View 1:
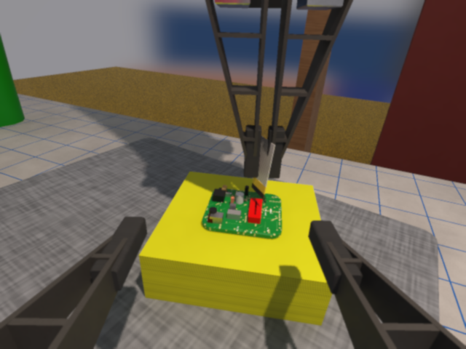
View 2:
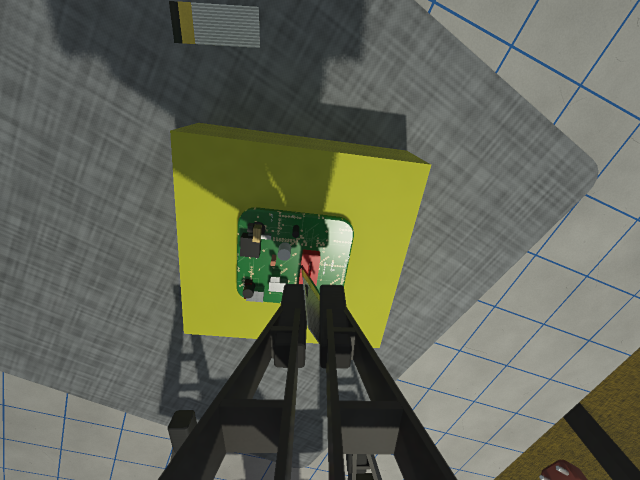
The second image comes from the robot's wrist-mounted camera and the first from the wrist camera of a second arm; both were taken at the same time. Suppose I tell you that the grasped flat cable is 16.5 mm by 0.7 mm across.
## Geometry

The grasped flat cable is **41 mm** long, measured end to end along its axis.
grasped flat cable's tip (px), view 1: (257, 193)
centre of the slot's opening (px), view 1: (255, 207)
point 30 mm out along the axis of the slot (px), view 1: (259, 171)
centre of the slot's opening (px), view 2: (308, 276)
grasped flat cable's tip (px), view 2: (310, 278)
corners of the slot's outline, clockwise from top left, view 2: (309, 261), (312, 262), (307, 290), (305, 290)
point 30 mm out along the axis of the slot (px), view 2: (309, 315)
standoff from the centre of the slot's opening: 0.94 cm
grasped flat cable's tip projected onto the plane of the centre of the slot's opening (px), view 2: (310, 268)
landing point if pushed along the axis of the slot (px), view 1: (256, 203)

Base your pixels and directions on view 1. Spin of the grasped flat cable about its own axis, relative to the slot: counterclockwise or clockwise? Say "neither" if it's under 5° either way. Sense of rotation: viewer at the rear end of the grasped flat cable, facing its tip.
counterclockwise

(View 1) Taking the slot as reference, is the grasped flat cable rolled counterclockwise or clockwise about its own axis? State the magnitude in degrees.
counterclockwise, 35°

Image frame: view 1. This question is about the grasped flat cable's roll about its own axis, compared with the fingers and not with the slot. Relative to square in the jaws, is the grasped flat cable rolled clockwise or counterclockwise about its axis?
counterclockwise

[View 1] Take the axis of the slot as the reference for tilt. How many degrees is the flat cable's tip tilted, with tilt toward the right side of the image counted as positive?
-4°

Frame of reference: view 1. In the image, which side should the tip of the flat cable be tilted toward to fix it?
Right

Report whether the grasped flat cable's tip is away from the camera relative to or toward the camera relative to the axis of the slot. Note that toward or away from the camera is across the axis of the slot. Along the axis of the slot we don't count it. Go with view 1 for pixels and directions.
away

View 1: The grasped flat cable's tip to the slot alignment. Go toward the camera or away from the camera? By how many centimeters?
toward, 0.50 cm

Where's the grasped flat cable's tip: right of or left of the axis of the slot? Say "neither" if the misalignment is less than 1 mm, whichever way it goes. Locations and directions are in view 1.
neither
